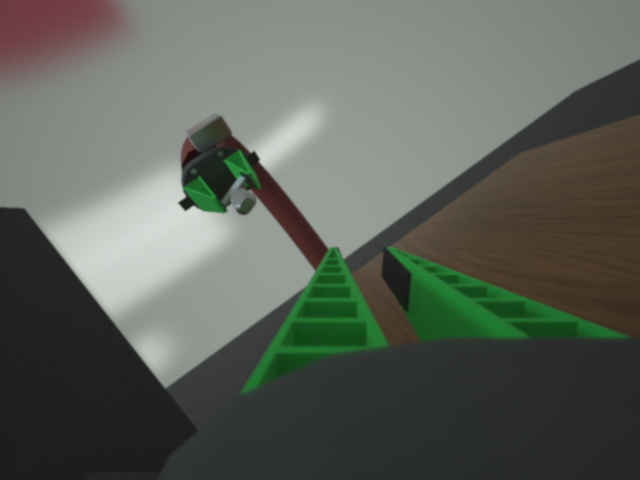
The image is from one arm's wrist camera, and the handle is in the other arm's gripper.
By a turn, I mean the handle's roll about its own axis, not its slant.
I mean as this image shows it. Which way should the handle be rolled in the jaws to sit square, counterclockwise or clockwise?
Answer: clockwise

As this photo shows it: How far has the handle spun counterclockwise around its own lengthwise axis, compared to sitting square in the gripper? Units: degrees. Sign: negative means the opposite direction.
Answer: 18

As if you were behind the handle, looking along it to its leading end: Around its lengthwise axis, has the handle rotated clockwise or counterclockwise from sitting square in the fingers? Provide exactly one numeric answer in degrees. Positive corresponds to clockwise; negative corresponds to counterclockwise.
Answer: 18
